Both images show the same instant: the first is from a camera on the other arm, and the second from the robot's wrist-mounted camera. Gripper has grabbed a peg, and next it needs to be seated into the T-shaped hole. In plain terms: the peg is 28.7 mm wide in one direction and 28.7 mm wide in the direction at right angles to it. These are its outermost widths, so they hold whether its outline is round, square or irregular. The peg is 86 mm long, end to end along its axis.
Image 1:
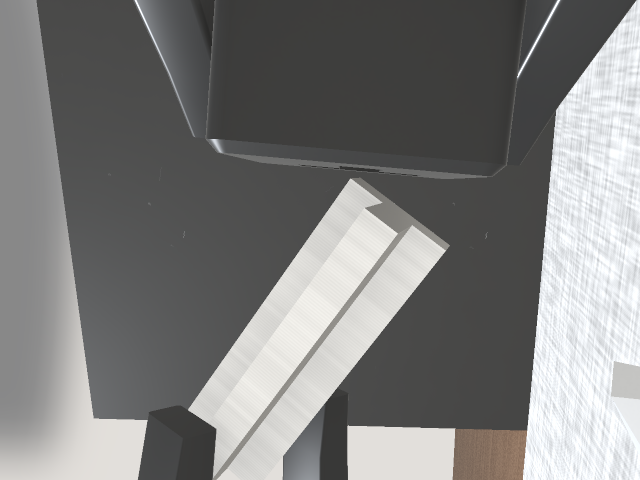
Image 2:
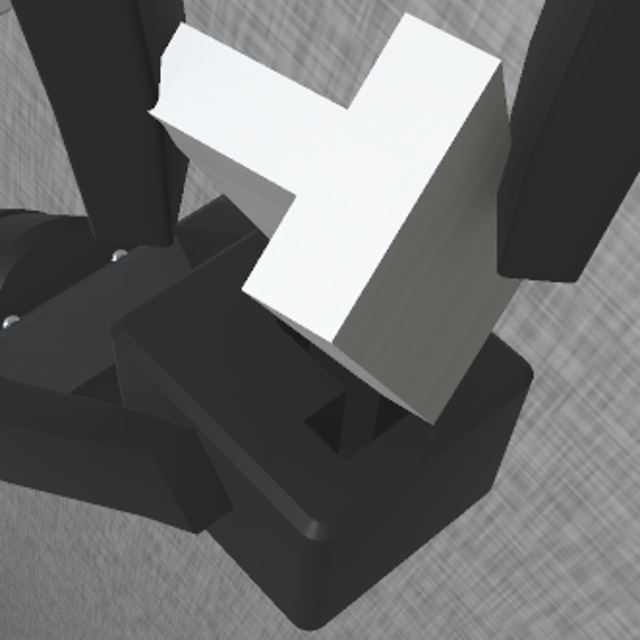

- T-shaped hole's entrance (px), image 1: [359, 169]
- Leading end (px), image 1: [393, 215]
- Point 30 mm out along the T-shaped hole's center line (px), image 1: [347, 299]
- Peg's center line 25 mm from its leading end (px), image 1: [333, 296]
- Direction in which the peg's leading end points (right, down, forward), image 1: [0.56, -0.78, -0.28]
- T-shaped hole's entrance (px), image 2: [349, 359]
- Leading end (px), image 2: [405, 306]
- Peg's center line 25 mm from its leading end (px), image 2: [382, 274]
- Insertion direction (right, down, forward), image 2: [-0.01, 0.51, 0.86]
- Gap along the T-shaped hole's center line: 0.0097 m
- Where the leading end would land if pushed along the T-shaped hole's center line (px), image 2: [398, 342]
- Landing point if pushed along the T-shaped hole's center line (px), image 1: [398, 173]
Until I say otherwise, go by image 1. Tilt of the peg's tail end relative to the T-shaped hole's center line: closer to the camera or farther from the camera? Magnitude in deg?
9.9° farther
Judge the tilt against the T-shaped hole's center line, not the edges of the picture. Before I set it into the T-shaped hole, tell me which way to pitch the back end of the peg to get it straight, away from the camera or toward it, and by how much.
Toward the camera by 9.9°
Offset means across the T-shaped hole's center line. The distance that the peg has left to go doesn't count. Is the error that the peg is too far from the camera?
Yes
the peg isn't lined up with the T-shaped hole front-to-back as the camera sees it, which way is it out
back, away from the camera
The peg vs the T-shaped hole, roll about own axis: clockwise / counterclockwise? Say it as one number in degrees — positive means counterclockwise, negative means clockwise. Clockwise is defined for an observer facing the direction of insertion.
13.8
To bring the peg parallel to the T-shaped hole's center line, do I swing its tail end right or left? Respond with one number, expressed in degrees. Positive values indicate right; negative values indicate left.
30.0
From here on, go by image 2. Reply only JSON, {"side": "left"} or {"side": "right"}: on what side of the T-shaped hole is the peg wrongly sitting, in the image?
{"side": "right"}
